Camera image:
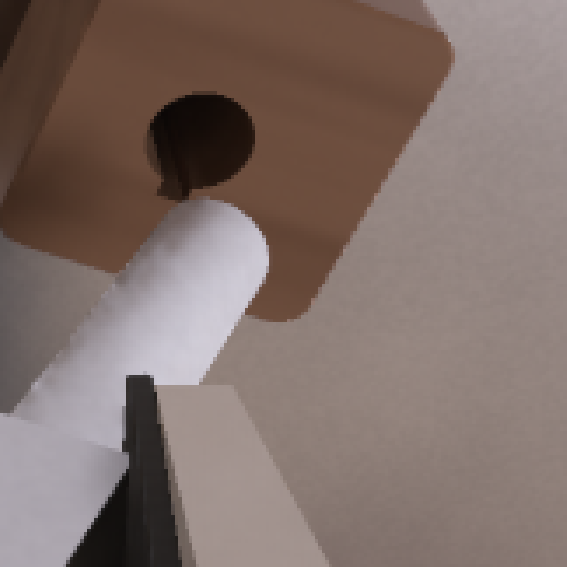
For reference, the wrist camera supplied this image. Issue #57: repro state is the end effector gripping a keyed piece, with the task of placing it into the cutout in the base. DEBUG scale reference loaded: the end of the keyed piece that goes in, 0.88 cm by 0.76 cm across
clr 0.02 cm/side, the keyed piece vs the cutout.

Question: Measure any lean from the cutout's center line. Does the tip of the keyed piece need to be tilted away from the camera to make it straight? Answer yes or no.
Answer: no
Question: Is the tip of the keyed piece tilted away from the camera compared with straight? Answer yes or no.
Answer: yes
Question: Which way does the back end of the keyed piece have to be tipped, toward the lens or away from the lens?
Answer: Away from the lens
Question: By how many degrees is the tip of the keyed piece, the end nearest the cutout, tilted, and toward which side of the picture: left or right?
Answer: 27° to the right
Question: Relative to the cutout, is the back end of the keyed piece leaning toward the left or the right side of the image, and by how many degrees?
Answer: Toward the left side, 27 degrees
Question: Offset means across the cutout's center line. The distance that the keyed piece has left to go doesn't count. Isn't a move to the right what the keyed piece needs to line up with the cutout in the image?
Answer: Yes
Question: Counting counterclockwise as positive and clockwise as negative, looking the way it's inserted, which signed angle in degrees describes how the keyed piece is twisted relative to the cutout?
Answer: 21°
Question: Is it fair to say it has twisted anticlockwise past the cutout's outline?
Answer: Yes
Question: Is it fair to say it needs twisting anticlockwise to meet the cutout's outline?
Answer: No
